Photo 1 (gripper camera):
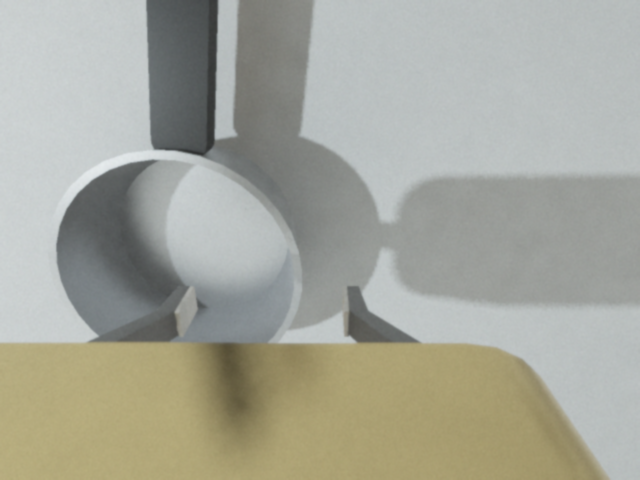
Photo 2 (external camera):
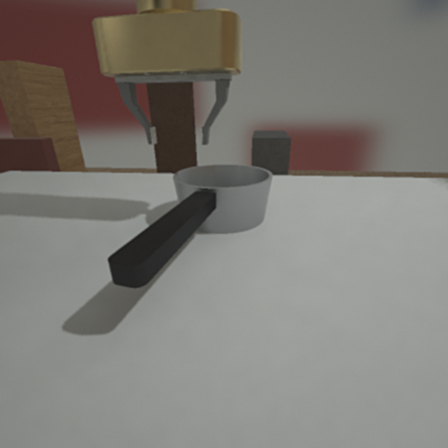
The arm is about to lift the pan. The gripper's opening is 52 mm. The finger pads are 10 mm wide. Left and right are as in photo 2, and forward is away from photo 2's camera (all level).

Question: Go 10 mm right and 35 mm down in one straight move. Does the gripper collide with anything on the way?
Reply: No.
